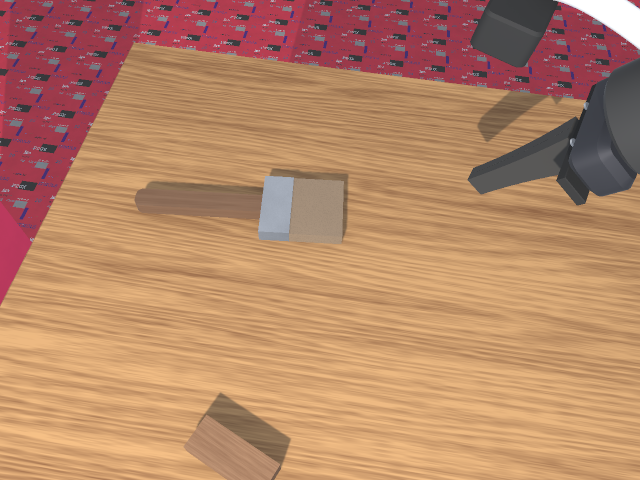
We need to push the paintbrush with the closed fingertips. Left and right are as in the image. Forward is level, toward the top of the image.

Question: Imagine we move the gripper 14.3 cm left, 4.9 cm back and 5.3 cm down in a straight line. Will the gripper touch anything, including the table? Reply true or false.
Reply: false
